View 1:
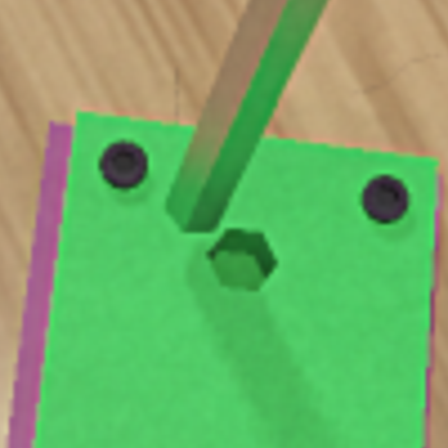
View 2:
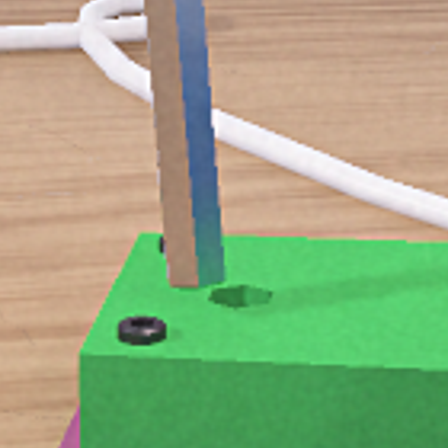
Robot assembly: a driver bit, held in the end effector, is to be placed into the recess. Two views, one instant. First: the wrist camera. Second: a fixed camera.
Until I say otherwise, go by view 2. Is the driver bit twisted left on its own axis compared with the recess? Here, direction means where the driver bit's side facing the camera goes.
No

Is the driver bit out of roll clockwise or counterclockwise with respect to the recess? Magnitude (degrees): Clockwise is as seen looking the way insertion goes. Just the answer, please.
Counterclockwise, 12°

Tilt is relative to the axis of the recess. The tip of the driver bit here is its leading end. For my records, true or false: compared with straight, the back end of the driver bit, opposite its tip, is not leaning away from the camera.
False

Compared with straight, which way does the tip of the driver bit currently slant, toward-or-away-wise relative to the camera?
Toward the camera

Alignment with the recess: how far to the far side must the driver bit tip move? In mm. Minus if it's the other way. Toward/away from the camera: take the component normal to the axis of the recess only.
5.0

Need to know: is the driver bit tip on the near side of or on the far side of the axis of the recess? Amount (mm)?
Near side, 5.0 mm

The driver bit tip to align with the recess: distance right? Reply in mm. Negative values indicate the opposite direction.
4.5

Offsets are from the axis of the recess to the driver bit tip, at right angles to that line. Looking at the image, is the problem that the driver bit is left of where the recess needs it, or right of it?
It's left of it.

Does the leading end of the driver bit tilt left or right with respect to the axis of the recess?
Right

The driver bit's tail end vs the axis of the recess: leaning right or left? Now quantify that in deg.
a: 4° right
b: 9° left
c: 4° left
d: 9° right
c
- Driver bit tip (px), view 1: (194, 207)
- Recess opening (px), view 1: (242, 259)
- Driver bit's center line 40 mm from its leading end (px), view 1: (280, 16)
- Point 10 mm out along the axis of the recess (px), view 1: (255, 228)
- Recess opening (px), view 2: (240, 296)
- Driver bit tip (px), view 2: (196, 282)
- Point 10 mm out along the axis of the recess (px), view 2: (240, 205)
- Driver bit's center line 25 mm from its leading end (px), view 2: (176, 43)
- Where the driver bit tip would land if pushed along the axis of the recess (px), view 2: (196, 313)
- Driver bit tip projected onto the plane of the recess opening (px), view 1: (191, 217)

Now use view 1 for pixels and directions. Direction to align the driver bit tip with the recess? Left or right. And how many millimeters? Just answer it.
Right, 6.3 mm

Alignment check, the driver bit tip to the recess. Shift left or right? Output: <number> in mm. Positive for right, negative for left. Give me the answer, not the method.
6.3
